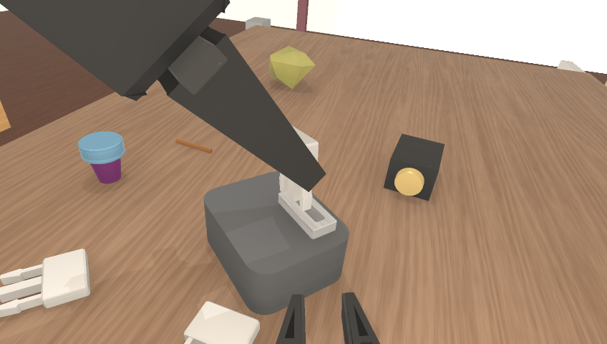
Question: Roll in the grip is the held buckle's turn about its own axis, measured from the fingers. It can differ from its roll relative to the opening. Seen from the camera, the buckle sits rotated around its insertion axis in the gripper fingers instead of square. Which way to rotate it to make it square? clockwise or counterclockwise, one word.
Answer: clockwise
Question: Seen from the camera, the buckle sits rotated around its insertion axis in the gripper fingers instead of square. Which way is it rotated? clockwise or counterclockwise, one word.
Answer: counterclockwise
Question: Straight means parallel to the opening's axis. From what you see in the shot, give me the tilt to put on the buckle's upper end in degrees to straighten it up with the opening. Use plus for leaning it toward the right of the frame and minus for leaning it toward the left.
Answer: 3°
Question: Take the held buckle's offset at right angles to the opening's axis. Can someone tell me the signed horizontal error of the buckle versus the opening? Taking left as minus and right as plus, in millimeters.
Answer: -7 mm
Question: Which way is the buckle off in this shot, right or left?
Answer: It's off to the left.
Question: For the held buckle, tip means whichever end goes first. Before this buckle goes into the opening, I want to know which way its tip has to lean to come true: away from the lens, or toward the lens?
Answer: Away from the lens
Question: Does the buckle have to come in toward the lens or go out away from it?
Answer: out
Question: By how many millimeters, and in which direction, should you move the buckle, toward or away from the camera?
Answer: 5 mm away from the camera
